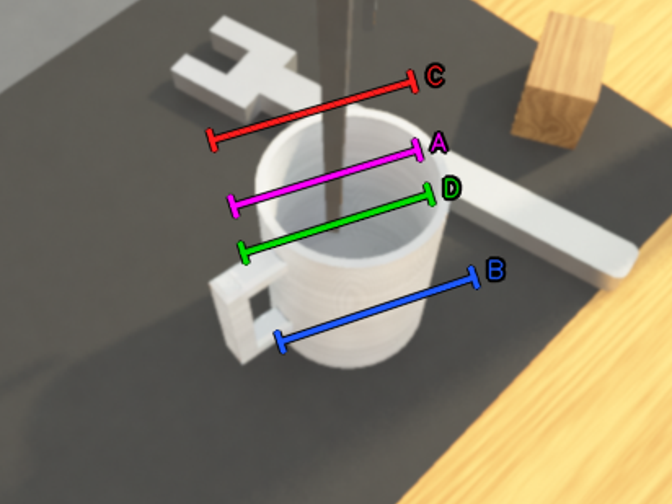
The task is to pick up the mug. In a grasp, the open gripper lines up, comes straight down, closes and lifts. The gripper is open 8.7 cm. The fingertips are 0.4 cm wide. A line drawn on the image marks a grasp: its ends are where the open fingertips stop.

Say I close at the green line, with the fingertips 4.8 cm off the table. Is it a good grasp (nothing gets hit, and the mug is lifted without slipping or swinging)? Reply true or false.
true
